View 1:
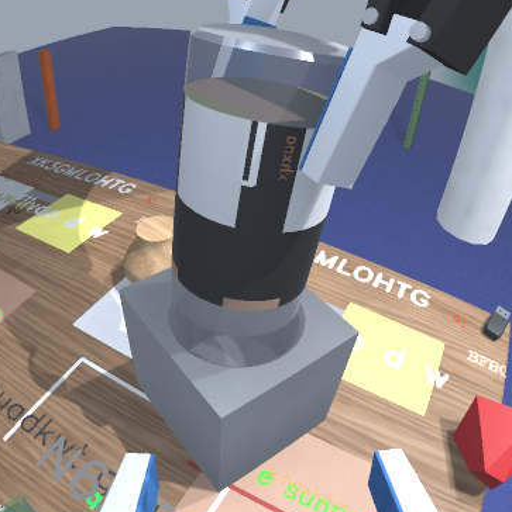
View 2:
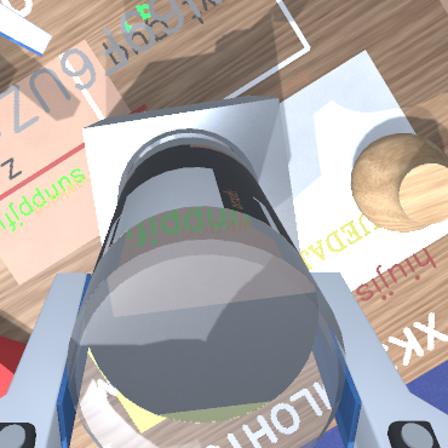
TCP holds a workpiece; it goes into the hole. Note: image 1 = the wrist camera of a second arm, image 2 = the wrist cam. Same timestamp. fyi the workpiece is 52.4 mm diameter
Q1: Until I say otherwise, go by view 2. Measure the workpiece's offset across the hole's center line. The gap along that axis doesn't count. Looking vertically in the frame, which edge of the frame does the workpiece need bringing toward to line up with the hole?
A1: The bottom edge
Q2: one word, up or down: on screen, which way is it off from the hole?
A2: up
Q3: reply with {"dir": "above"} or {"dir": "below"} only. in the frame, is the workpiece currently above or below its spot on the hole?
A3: {"dir": "above"}
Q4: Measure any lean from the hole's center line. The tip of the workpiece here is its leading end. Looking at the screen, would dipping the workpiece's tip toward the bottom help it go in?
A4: Yes
